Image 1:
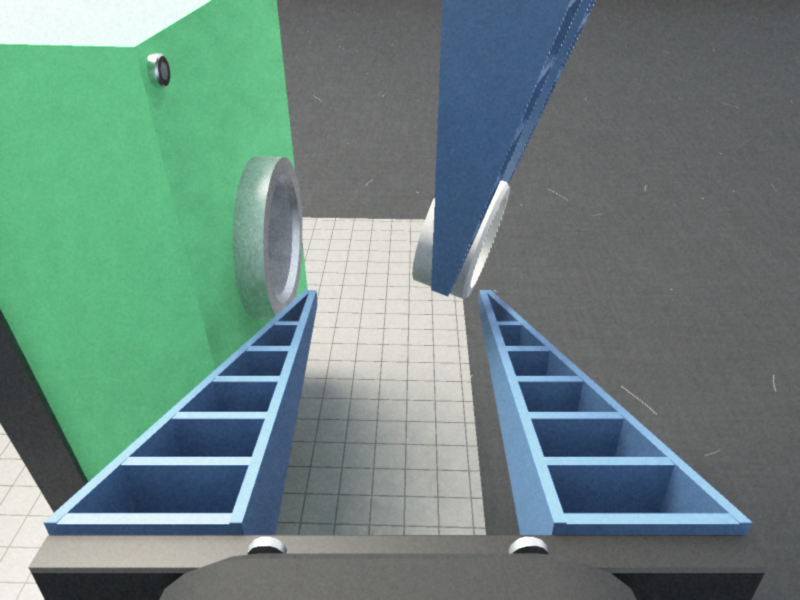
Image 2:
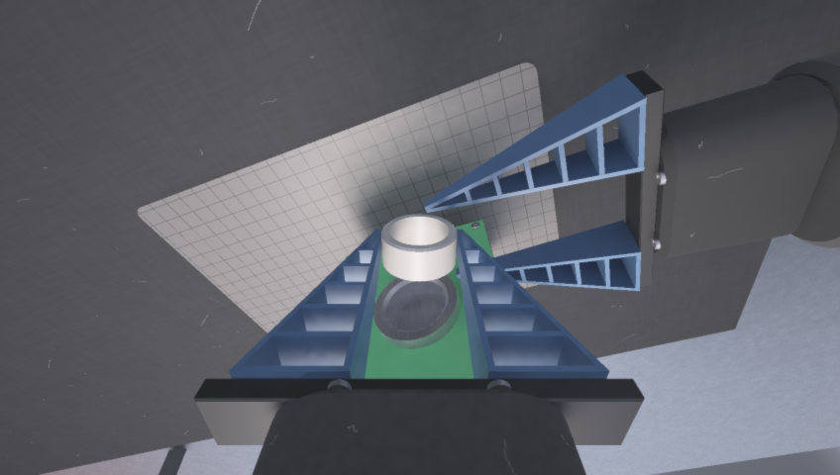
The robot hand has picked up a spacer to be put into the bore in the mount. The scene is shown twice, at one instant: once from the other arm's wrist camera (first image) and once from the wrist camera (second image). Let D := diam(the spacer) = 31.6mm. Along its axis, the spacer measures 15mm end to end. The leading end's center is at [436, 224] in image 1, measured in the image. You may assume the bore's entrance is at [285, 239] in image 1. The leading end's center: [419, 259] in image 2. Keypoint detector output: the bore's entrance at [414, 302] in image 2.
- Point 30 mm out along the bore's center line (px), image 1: [383, 243]
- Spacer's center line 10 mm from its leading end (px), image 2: [419, 239]
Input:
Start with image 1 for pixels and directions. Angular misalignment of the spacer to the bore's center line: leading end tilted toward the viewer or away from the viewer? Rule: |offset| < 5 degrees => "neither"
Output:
Away
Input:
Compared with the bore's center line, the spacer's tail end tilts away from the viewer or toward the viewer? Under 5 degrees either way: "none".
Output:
Toward
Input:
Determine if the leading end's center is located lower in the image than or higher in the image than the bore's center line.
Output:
Higher
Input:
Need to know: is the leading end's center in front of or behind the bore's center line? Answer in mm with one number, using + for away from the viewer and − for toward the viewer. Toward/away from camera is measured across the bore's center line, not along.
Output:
-22.2
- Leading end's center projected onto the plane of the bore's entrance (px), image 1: [265, 217]
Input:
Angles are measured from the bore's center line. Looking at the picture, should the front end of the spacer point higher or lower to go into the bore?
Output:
lower
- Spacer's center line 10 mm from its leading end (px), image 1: [471, 237]
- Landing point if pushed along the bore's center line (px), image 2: [445, 319]
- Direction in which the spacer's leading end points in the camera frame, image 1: [-0.91, -0.36, 0.18]
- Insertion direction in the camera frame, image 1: [-1.00, -0.04, 0.05]
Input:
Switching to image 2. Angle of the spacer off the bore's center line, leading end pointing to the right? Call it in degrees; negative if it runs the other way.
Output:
-19.8
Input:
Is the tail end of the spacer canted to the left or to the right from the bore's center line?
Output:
Right
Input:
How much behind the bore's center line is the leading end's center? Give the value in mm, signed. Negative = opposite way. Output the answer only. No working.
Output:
-20.1
